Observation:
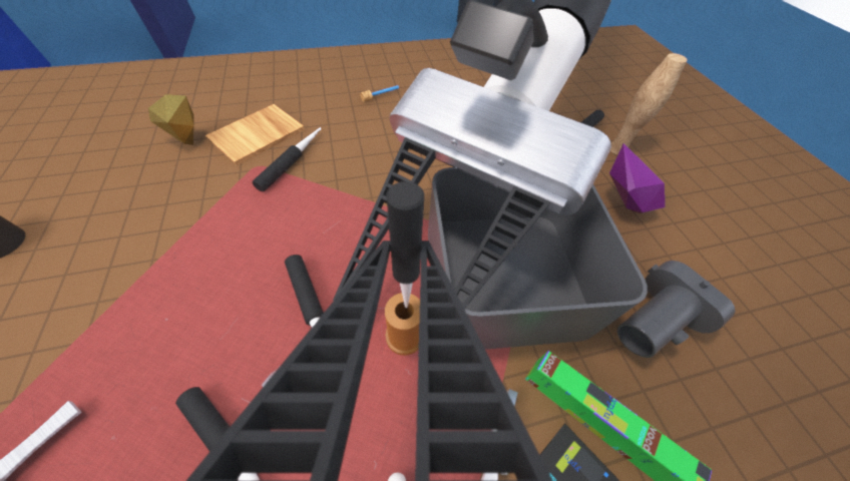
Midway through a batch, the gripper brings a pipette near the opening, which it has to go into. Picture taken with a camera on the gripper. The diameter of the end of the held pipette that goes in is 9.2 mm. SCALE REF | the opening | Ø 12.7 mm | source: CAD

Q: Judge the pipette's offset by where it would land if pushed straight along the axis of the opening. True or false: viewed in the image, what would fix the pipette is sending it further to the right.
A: False
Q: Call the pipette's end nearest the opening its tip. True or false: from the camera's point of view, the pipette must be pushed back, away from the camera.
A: False
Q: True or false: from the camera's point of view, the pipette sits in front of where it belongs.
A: False
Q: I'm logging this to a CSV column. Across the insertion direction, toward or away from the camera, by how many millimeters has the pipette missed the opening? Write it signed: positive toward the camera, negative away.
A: -2.3
